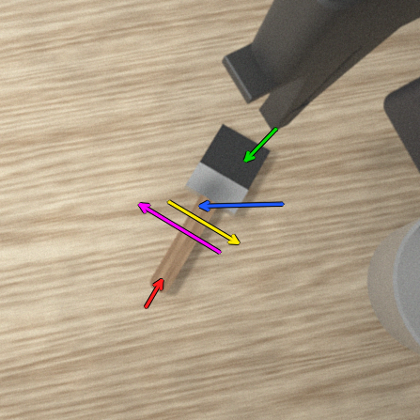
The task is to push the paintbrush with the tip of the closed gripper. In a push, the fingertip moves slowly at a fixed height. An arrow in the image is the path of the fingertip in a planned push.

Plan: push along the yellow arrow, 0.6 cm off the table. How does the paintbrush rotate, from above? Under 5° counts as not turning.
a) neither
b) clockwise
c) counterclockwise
c
